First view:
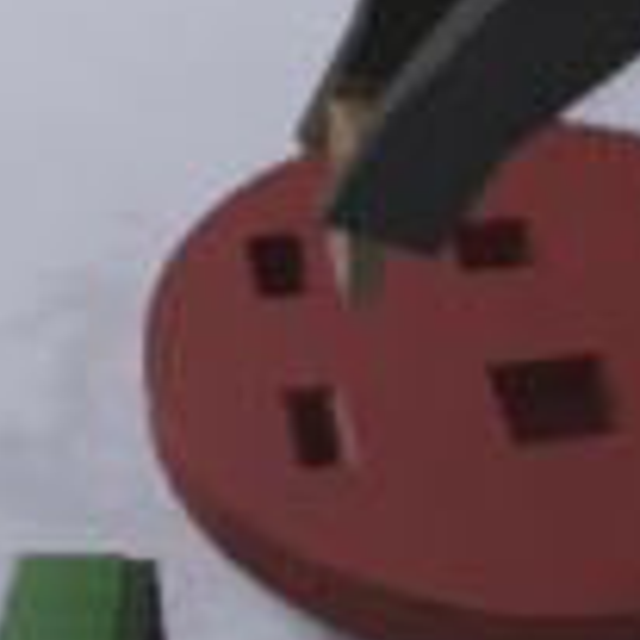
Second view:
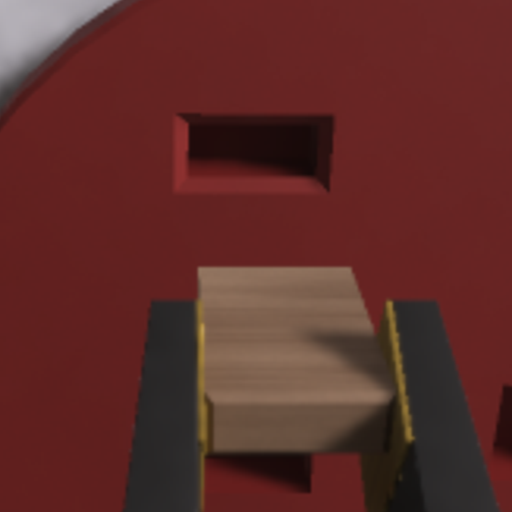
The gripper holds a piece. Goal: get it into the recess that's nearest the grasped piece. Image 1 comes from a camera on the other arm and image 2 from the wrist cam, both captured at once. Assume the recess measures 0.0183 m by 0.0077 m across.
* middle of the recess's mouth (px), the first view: (319, 425)
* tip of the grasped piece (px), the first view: (355, 276)
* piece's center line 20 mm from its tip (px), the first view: (357, 179)
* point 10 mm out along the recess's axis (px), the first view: (319, 384)
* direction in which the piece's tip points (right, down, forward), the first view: [-0.03, 0.83, 0.55]
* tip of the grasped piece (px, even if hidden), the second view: (272, 291)
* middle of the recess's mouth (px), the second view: (253, 154)
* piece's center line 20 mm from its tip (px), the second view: (288, 372)
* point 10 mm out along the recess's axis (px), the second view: (258, 176)
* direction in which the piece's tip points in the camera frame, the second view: [0.00, -0.47, 0.88]
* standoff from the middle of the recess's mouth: 33 mm
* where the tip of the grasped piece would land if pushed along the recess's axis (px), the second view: (253, 197)
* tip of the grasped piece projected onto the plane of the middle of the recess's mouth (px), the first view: (353, 421)

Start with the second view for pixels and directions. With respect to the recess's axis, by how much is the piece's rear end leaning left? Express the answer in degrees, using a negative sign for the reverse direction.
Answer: 0

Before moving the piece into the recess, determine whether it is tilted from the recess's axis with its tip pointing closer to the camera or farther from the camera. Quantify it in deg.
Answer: 0°

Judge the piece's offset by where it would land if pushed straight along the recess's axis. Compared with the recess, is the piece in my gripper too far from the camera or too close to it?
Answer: It's too far from the camera.

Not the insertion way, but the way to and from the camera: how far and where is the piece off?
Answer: 6 mm too far from the camera
